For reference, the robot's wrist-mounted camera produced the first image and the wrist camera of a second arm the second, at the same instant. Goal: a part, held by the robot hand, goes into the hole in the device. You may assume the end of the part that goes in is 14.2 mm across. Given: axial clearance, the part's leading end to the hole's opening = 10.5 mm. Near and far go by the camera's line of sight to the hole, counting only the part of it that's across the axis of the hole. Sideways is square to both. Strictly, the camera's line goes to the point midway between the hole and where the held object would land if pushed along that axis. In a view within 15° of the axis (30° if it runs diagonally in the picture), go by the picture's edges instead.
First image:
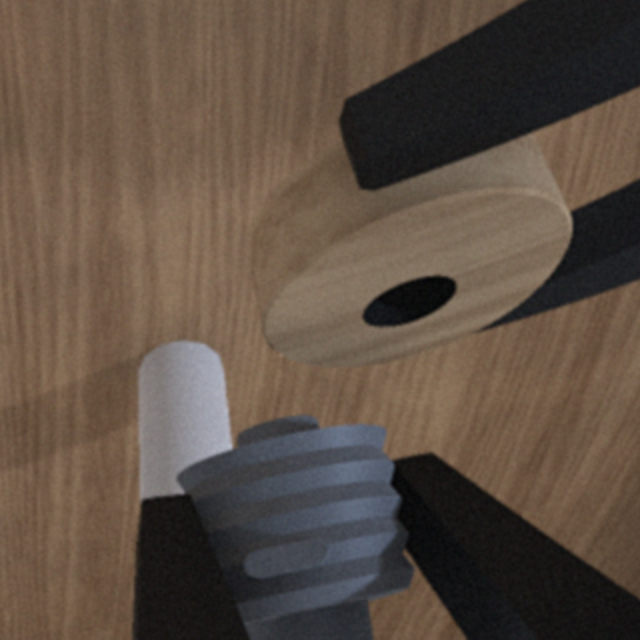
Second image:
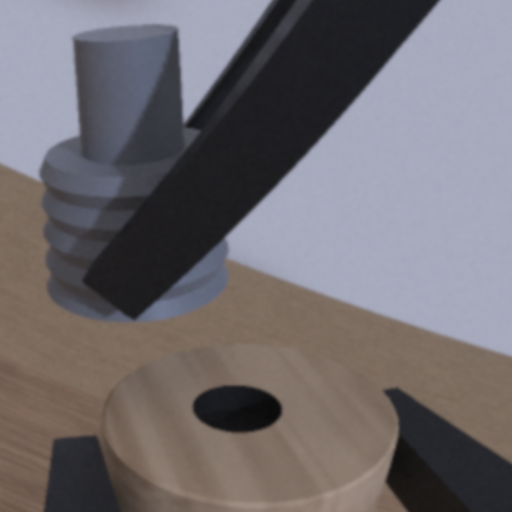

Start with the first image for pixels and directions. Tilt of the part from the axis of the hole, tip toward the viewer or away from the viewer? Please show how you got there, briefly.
If it were straight, the part would be seen about 71° from end-on
It's seen about 76° from end-on
Its tail end leans 76 - 71 = 5° away from the viewer, so its tip points toward the viewer
Answer: Toward
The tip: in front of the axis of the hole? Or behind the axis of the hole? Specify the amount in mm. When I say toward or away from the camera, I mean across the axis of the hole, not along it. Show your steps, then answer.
The first image: tip at (276, 428), hole at (410, 302)
The second image: tip at (138, 304), hole at (237, 407)
Let g be the gap along the axis, d the offset away from the first image's camera, and s the offset to the right in the first image
s ≈ -25.9 mm
In the first image it looks 14.0 mm out along the axis: 0.91 g + 0.42 d + 0.04 s = 14.0
In the second image it looks -22.6 mm across the axis (right is positive): -0.91 d + 0.41 s = -22.6
Solving: g = 10.4 mm, d = 13.2 mm
Answer: Behind, 13.2 mm
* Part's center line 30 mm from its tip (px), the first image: (303, 596)
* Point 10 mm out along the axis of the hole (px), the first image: (425, 356)
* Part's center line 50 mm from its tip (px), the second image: (127, 60)
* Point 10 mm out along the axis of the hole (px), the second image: (244, 361)
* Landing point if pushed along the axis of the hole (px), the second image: (134, 349)
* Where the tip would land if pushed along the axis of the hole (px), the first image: (268, 374)
